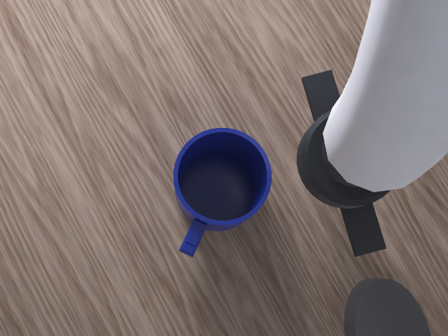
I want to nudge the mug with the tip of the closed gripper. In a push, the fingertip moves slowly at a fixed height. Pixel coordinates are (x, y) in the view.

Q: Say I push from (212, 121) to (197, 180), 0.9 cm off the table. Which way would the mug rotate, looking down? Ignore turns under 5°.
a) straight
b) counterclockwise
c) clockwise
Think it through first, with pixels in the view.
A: In the view, it goes mostly down.
The center of mass is at (216, 190). Projected to the push's height, it's at (214, 194).
The push's line passes left of the center of mass.
Pushing down, left of the center of mass, turns it counterclockwise.
Answer: b
